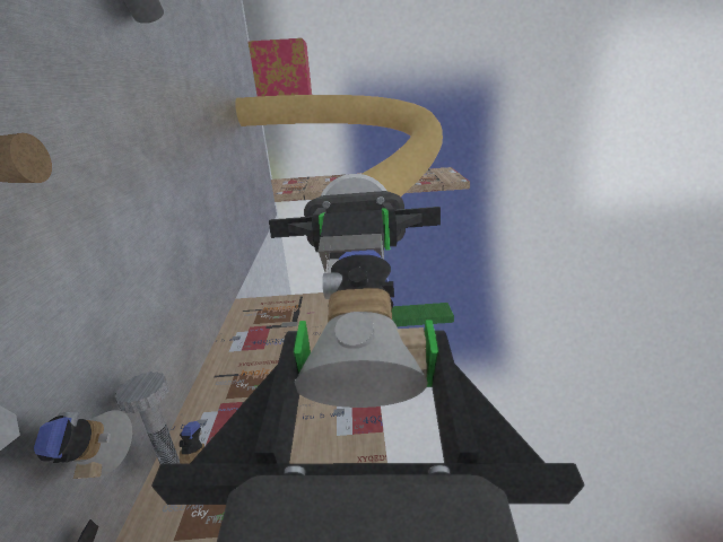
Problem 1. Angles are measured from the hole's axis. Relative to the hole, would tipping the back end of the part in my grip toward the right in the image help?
No
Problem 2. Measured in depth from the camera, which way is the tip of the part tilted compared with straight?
Away from the camera
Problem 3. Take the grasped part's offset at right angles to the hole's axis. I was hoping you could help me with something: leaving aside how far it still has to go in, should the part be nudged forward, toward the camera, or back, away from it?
back
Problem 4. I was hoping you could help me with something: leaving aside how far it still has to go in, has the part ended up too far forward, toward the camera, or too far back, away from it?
forward
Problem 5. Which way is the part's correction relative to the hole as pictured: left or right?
Left
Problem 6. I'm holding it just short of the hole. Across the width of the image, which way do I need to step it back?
To the left.
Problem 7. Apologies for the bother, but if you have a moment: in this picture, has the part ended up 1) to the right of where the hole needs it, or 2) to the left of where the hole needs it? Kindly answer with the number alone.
1
